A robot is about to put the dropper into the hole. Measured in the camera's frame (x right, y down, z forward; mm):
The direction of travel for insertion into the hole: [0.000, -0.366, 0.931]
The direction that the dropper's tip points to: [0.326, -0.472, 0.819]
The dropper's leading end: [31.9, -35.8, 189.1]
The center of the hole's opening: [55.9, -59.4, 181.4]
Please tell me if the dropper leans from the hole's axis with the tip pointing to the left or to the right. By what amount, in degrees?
right, 19°
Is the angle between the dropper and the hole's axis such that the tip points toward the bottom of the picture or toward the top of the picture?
up
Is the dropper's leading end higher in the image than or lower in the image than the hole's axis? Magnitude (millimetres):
lower, 25 mm
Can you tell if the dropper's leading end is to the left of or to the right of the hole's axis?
left
